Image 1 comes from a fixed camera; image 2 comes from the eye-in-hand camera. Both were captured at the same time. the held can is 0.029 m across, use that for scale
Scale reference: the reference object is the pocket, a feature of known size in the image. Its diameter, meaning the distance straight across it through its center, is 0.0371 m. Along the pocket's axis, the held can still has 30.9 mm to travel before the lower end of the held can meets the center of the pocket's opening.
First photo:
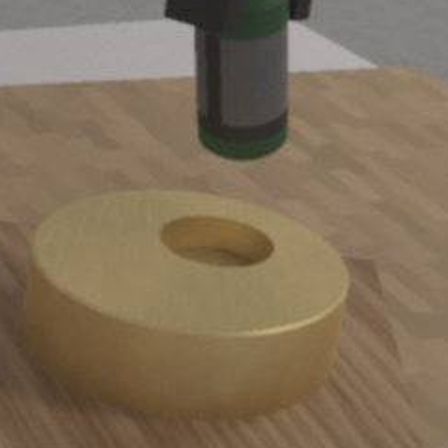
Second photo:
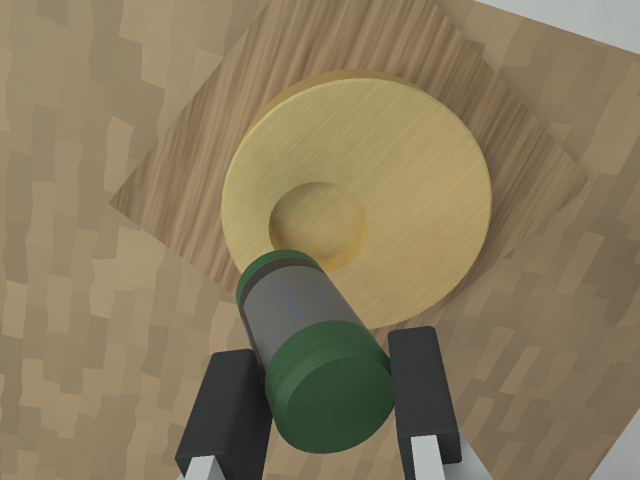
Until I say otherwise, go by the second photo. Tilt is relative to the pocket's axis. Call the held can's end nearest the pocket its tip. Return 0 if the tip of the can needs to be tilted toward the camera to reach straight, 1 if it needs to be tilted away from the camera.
0
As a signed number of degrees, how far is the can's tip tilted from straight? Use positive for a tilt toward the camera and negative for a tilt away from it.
-4°
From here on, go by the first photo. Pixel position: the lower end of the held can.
[243, 138]
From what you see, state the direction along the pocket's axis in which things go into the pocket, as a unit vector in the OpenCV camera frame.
[-0.20, 0.91, 0.37]
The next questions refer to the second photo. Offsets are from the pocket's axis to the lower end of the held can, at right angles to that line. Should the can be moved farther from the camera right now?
No
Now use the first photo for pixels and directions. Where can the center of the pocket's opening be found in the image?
[217, 240]
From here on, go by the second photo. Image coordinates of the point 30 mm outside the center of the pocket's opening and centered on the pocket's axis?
[320, 267]
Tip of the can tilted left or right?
Left
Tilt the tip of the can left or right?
Right
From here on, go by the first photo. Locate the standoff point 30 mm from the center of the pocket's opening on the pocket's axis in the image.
[230, 156]
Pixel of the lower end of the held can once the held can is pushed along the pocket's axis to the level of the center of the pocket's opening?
[229, 223]
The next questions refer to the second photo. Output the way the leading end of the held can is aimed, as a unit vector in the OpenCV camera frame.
[-0.30, -0.35, 0.89]
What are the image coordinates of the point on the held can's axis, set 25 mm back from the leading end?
[301, 328]
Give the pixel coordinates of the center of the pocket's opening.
[318, 229]
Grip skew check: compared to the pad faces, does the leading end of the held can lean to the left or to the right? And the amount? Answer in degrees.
22° left
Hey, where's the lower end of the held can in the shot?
[280, 289]
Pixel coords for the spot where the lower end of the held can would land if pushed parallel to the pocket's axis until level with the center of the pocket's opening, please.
[284, 247]
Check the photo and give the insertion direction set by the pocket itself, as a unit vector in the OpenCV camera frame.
[-0.02, -0.42, 0.91]
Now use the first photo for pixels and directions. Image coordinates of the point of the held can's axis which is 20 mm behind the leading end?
[242, 87]
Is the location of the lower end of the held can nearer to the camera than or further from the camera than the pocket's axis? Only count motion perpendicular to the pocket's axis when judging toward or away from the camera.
Further
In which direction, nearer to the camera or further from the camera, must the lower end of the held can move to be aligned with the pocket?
Nearer
